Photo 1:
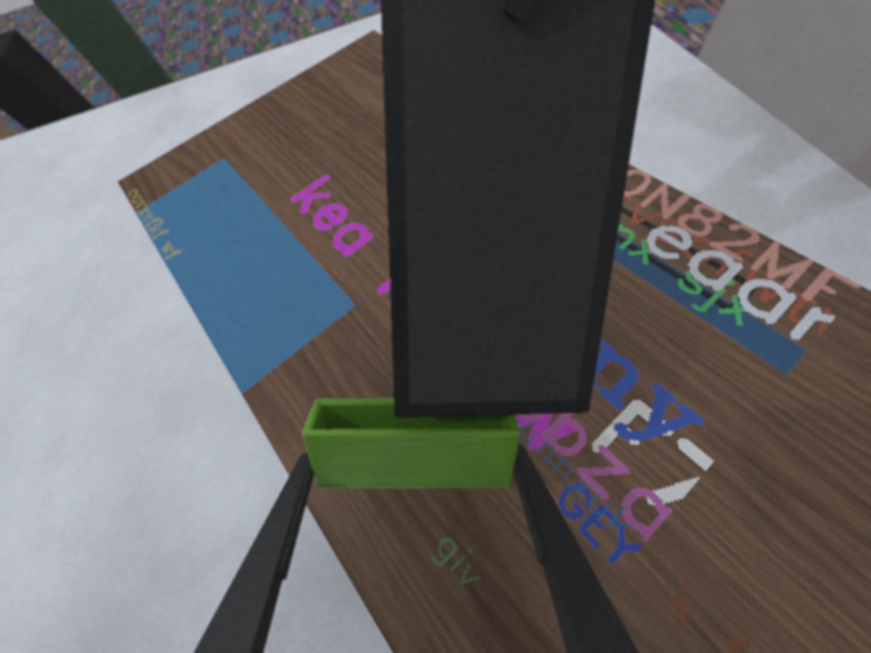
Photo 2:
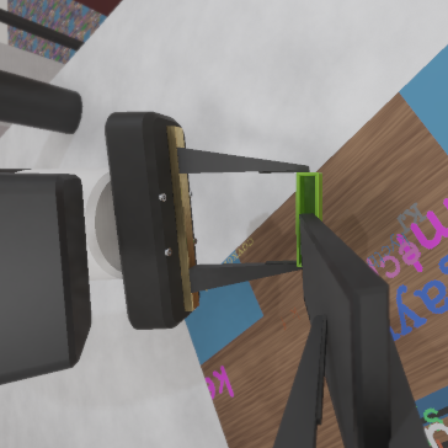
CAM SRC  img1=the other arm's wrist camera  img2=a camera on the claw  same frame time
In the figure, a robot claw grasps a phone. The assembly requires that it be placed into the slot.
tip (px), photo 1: (489, 409)
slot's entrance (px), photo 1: (412, 414)
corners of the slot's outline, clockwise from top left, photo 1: (320, 402), (505, 402), (511, 426), (311, 427)
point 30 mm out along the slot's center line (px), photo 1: (409, 326)
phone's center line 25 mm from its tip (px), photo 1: (495, 326)
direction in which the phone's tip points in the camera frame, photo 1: [-0.01, 0.95, 0.30]
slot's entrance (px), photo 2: (307, 220)
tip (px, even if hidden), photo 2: (308, 256)
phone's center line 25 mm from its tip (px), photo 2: (313, 267)
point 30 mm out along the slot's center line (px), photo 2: (299, 229)
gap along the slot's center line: 1 mm
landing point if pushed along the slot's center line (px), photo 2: (308, 255)
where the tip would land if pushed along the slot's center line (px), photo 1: (489, 412)
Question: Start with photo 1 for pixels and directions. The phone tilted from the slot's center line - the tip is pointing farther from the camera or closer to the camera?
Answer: closer
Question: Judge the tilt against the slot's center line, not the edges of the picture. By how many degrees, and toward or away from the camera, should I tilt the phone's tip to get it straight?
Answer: 14 degrees, away from the camera.
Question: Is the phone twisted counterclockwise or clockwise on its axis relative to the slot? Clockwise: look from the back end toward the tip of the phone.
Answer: counterclockwise
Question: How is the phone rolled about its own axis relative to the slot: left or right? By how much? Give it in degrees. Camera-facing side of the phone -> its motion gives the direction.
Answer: 3° right
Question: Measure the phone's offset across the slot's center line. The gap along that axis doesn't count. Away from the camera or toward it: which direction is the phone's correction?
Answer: Toward the camera.
